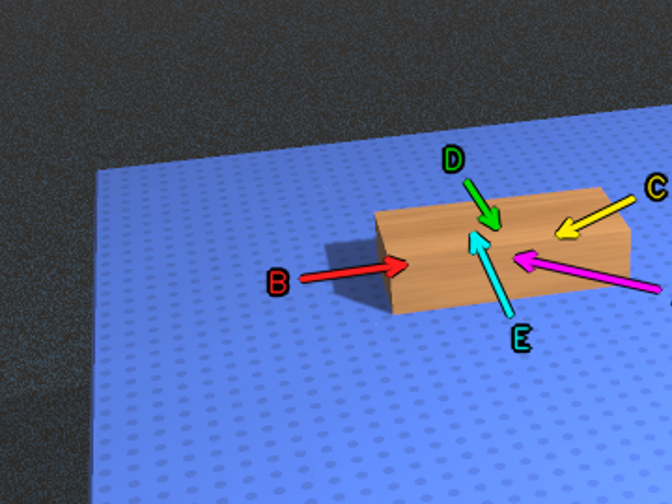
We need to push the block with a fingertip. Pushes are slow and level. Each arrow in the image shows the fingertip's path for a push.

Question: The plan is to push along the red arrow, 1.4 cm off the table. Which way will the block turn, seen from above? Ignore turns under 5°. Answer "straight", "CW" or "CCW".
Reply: straight
